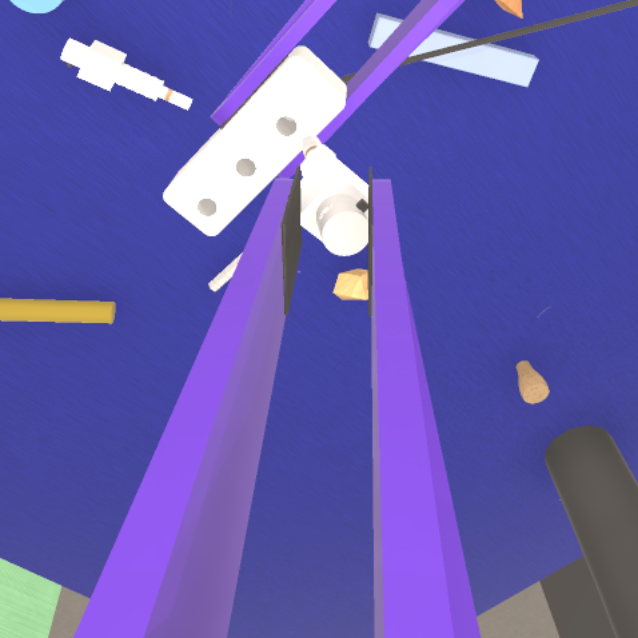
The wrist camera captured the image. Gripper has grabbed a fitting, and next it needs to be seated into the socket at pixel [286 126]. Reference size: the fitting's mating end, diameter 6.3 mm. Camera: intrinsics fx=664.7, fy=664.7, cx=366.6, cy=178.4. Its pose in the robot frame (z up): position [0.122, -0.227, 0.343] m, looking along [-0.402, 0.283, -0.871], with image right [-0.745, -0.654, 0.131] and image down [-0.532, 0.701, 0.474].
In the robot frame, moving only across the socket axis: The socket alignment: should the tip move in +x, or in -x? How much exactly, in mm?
+x, 9.4 mm

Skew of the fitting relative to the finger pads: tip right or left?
left

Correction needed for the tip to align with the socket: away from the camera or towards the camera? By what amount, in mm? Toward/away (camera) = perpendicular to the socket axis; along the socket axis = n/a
towards, 3.2 mm

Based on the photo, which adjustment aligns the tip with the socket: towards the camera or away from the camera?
towards

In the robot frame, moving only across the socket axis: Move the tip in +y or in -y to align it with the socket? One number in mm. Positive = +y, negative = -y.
0.6

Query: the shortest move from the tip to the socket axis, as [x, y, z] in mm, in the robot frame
[9.4, 0.6, -1.6]

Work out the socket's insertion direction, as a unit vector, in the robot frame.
[-0.17, 0.00, -0.98]

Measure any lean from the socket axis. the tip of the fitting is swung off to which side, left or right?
left

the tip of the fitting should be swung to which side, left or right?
right

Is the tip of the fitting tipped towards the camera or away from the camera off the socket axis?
away

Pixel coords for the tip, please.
(310, 144)

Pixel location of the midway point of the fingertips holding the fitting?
(334, 206)

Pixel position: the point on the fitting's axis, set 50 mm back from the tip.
(336, 208)

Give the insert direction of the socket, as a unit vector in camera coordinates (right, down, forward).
[0.00, -0.37, 0.93]

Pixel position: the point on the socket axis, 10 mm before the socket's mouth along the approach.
(282, 136)

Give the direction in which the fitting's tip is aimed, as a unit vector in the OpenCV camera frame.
[-0.20, -0.37, 0.91]

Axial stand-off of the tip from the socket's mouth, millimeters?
0.8 mm

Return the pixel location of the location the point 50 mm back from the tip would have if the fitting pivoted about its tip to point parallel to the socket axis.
(295, 210)

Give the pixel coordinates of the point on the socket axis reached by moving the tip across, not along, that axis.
(286, 127)

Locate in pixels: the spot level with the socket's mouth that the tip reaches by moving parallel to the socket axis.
(311, 143)
